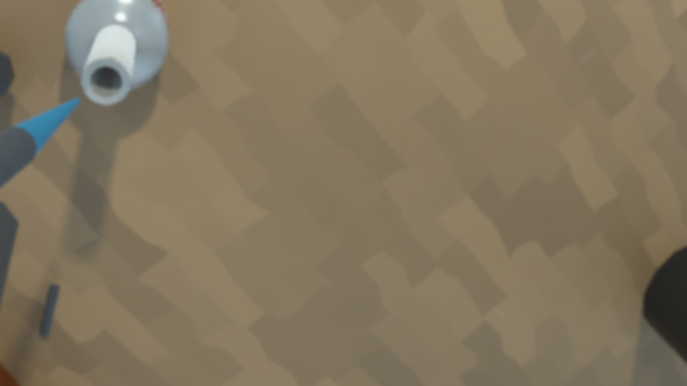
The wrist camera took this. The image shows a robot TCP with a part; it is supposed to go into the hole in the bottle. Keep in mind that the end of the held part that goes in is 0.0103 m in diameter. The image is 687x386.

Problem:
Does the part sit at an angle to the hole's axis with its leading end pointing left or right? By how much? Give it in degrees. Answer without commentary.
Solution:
Right, 11.6°
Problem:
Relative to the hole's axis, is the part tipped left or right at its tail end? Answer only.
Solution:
Left
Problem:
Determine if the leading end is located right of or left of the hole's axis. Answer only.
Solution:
Left
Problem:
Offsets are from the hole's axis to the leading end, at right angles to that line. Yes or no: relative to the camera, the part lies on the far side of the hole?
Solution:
Yes
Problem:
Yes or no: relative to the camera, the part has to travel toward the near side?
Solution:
Yes
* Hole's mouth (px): x=105, y=81
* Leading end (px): x=76, y=101
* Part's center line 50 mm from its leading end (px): x=20, y=143
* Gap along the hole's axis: 3 mm
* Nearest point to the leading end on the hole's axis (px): x=105, y=84
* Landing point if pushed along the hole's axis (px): x=77, y=98
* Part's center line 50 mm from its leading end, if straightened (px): x=56, y=158
